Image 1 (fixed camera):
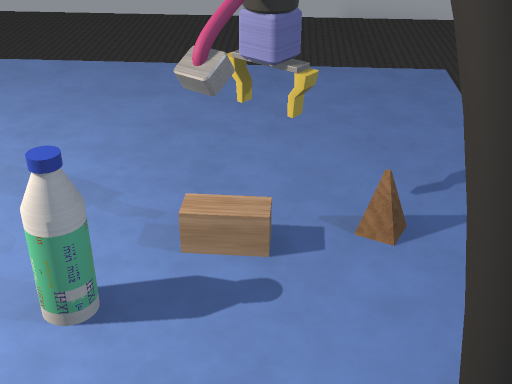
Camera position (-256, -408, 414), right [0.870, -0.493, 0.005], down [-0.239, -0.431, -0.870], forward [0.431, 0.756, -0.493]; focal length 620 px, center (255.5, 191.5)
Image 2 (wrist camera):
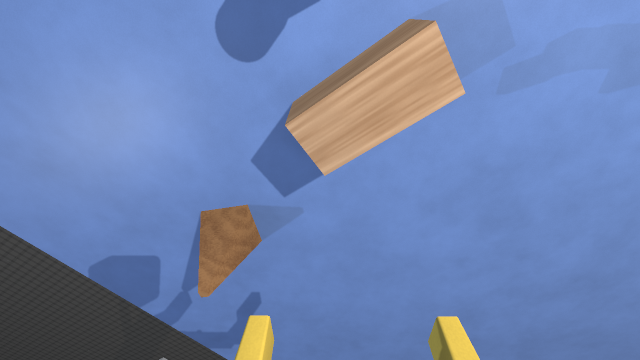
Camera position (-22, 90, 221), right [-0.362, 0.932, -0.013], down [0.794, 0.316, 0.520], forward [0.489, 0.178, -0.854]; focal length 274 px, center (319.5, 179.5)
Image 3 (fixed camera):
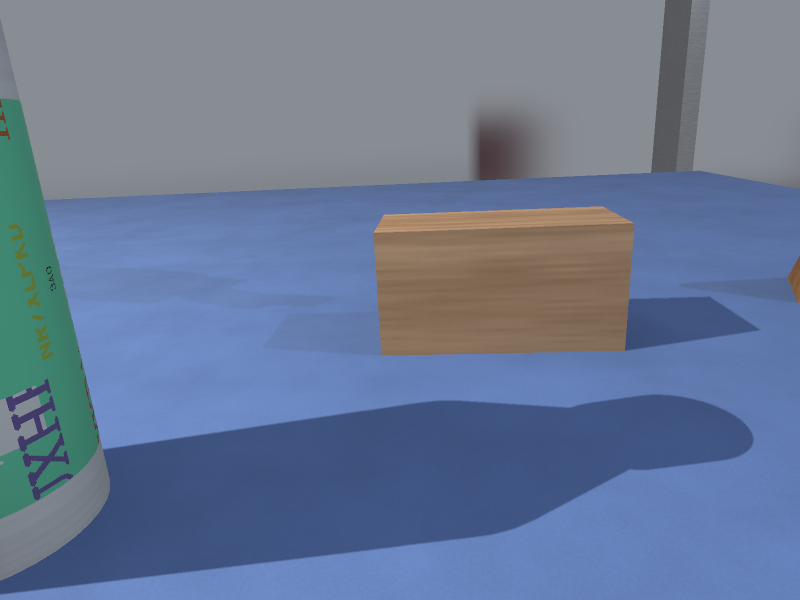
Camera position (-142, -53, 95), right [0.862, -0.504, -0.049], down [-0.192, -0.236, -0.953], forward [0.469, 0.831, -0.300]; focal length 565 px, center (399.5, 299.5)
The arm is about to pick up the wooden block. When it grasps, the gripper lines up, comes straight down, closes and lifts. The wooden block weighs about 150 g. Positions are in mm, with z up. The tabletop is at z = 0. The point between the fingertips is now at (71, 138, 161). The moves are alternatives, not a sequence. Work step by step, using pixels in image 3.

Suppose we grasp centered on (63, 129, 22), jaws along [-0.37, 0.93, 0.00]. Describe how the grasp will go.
Open fingertips: (526, 266) and (652, 281)
Their height above the table: 22 mm
Way in: clear.
The fingers overlap it by 31 mm from their tips.
They meet a corner or a slope.
That's too steep for friction to hold.
Answer: It slips out as the fingers close.

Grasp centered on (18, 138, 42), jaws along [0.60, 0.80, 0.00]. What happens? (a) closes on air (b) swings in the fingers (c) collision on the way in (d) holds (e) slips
Open fingertips: (502, 258) and (496, 229)
Their height above the table: 42 mm
Way in: clear.
The fingers overlap it by 11 mm from their tips.
Width at the pads: 45 mm
Once gripped, the pads press on it head-on.
Weight: about 150 g
Center of mass: (496, 278), 2 mm horizontally from the middle of where it's gripped
The pads can hold that.
Answer: d

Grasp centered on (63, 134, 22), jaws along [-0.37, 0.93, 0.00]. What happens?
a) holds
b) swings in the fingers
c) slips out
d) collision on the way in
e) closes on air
Open fingertips: (519, 264) and (642, 279)
Their height above the table: 22 mm
Way in: clear.
The fingers overlap it by 31 mm from their tips.
They meet a corner or a slope.
That's too steep for friction to hold.
Answer: c

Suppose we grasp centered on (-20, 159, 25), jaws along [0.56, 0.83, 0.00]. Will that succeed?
Open fingertips: (397, 306) and (406, 268)
Their height above the table: 25 mm
Way in: clear.
The fingers overlap it by 28 mm from their tips.
Width at the pads: 45 mm
Once gripped, the pads press on it head-on.
Weight: about 150 g
Center of mass: (496, 278), 43 mm horizontally from the middle of where it's gripped
The pads can hold that.
Answer: Yes

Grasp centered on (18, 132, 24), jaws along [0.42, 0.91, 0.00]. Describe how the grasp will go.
Open fingertips: (490, 267) and (529, 304)
Their height above the table: 24 mm
Way in: clear.
The fingers overlap it by 29 mm from their tips.
Width at the pads: 47 mm
Once gripped, the pads press on it about 10° from head-on.
Weight: about 150 g
Center of mass: (496, 278), 5 mm horizontally from the middle of where it's gripped
The pads can hold that.
Answer: It's held firmly, and lifts cleanly.
